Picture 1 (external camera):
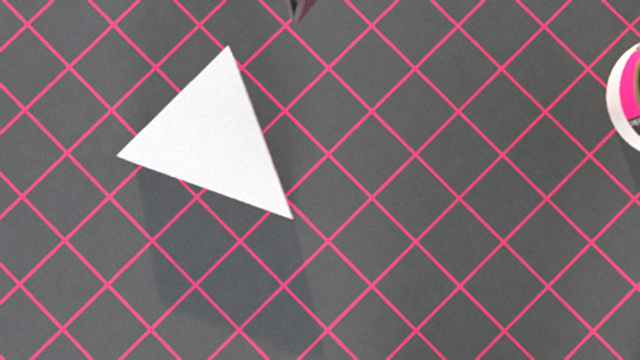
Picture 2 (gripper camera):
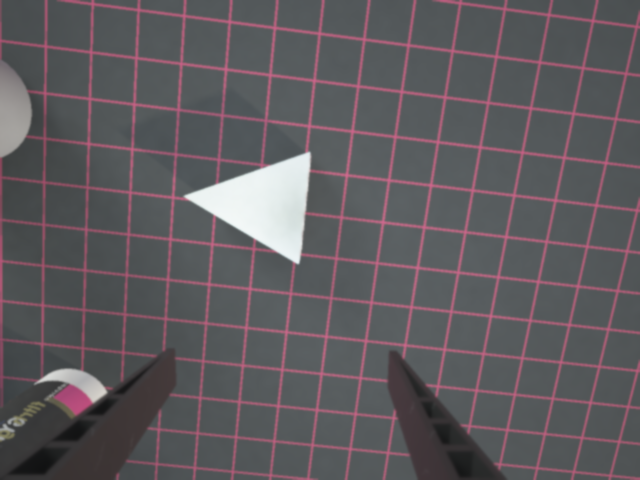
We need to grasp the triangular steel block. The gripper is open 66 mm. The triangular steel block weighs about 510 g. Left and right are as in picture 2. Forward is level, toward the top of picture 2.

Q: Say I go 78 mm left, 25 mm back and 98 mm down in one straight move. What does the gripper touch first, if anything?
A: Nothing
